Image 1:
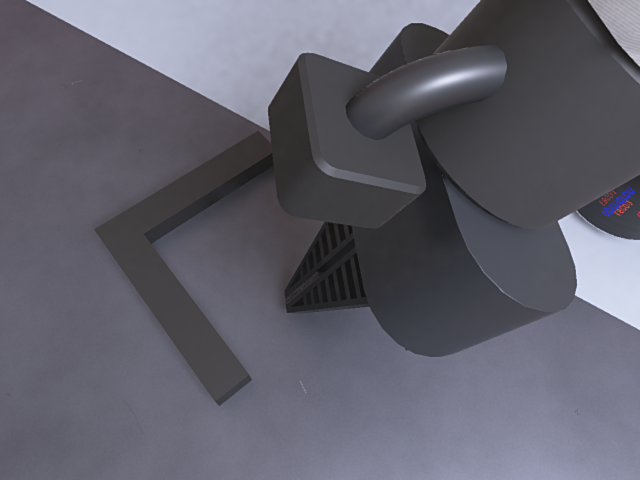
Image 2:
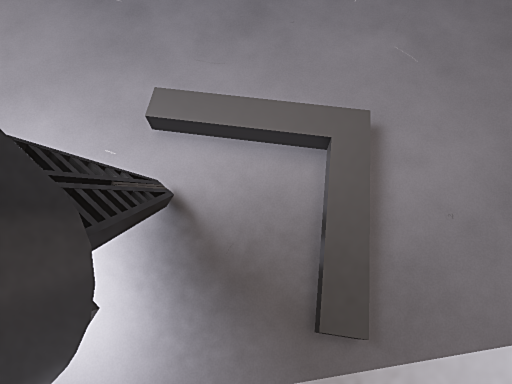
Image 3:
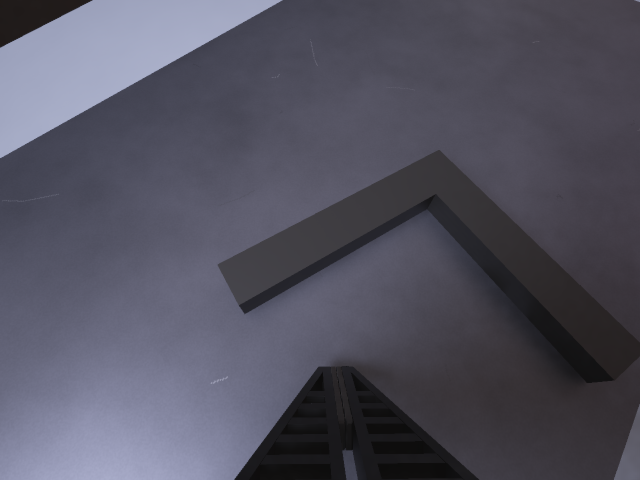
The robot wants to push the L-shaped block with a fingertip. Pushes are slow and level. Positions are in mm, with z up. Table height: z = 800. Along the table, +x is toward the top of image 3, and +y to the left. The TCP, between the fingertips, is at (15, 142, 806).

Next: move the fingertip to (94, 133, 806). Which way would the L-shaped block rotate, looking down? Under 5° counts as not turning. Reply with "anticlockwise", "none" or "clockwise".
clockwise

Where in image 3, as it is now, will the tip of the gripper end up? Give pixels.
(350, 209)

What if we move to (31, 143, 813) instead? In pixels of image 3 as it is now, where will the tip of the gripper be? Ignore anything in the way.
(334, 331)

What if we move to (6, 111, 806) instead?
(416, 403)
